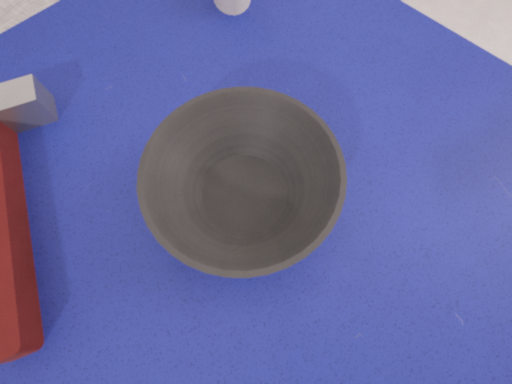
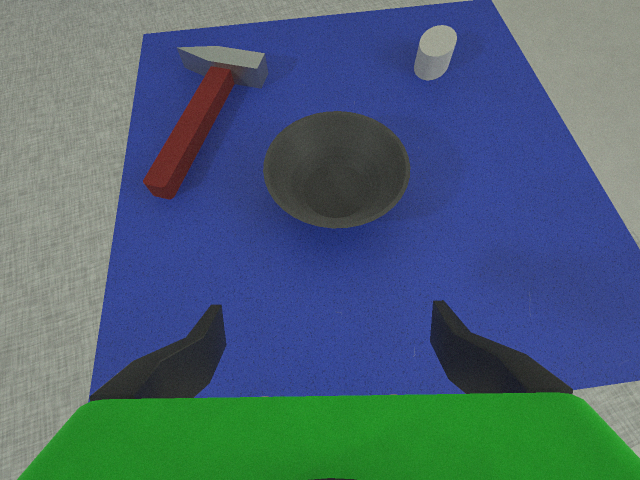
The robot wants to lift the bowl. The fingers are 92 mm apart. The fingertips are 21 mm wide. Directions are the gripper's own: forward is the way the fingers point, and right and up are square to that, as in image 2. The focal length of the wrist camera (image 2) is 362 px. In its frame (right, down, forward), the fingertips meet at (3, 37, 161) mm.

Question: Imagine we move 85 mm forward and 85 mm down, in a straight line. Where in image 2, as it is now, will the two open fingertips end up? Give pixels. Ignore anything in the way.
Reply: (266, 365) and (390, 363)

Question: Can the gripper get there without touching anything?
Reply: No

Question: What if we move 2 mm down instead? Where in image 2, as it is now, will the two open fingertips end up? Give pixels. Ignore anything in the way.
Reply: (224, 329) and (431, 326)

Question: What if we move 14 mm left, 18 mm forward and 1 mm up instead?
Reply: (205, 305) and (392, 301)

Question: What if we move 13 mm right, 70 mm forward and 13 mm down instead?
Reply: (275, 284) and (419, 281)

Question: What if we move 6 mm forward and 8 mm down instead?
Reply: (229, 333) and (426, 330)
